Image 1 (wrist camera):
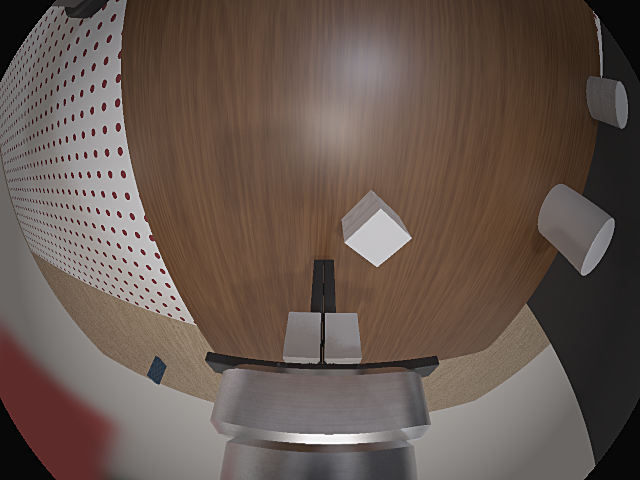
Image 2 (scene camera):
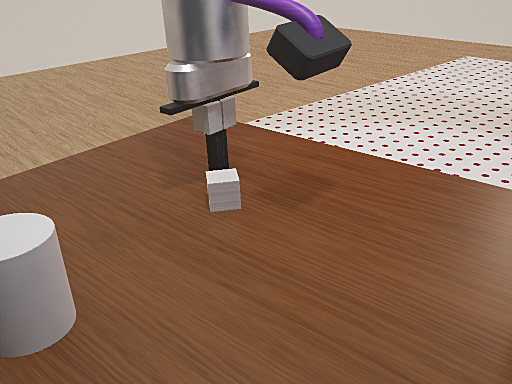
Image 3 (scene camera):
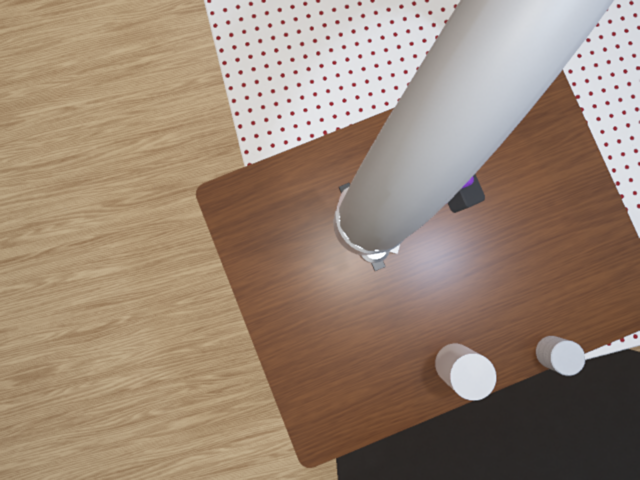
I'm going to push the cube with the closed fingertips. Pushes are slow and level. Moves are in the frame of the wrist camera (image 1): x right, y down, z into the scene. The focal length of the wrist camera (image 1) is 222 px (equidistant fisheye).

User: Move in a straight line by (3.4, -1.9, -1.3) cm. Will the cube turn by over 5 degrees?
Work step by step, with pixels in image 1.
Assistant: The push goes from (323, 267) to (373, 242).
In image 1, it goes mostly right.
The center of mass is at (374, 227). Projected to the push's height, it's at (373, 223).
The push's line passes below the center of mass.
Pushing right, below the center of mass, turns it counterclockwise.
Answer: Yes

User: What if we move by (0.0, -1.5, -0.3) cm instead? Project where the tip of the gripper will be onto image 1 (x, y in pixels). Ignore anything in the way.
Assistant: (323, 247)
